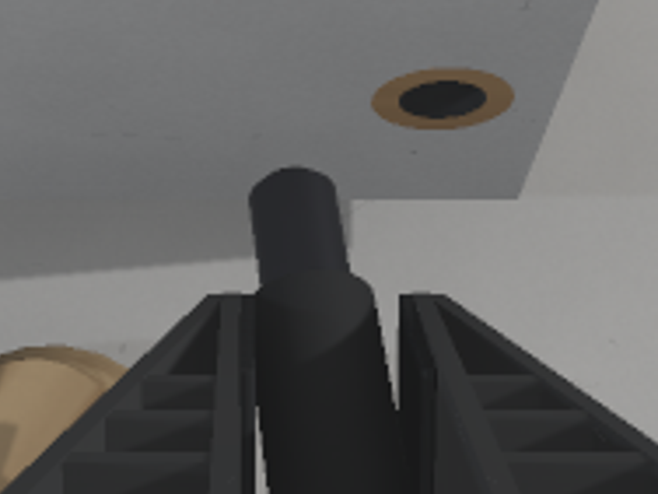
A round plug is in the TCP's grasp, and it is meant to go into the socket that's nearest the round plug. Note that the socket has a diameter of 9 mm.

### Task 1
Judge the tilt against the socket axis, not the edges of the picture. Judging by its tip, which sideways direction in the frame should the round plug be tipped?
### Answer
Right
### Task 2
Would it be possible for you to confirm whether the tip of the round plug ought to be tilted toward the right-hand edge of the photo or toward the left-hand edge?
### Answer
It ought to be tilted toward the right-hand edge.
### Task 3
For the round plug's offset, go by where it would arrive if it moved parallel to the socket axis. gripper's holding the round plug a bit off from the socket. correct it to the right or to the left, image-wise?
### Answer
to the right
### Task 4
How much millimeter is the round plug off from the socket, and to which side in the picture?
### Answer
15.5 mm to the left
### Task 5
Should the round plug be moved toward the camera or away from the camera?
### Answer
away from the camera
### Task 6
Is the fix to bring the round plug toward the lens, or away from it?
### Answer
Away from the lens, 4.5 mm.
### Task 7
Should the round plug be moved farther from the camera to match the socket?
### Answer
Yes
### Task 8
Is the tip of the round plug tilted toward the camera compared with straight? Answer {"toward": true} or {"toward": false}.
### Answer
{"toward": false}
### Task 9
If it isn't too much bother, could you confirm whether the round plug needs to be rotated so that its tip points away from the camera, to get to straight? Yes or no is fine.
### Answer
No
